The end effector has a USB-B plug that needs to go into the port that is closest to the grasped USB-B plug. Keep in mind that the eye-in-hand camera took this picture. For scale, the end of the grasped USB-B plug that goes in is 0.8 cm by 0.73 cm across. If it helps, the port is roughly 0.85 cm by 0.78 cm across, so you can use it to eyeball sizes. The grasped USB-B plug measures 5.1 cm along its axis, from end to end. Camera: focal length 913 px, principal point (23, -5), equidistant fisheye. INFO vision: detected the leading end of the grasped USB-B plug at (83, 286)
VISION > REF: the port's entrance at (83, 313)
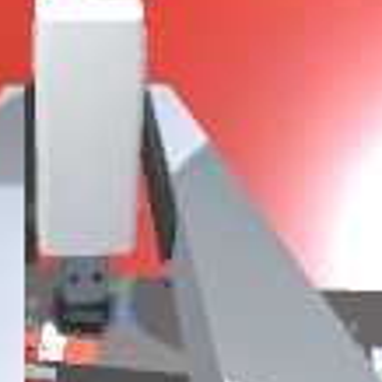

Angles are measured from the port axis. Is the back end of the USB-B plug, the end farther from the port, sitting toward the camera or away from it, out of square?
Away from it

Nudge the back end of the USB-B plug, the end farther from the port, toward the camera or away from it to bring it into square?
Toward the camera

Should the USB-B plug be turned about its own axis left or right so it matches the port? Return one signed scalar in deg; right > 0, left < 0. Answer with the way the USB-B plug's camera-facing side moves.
-10

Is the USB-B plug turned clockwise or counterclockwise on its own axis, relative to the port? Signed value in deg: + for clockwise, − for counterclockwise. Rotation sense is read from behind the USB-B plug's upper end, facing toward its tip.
-10

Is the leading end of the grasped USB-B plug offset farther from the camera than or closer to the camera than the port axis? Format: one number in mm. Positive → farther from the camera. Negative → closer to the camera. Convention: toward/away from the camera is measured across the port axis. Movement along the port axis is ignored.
-0.2
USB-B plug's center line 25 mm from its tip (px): (86, 164)
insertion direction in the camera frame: [0.03, 0.83, 0.55]
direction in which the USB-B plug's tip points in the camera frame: [0.02, 0.88, 0.47]

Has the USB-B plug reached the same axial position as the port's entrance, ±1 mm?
no
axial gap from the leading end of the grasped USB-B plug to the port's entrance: 7.4 mm
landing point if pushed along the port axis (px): (82, 314)
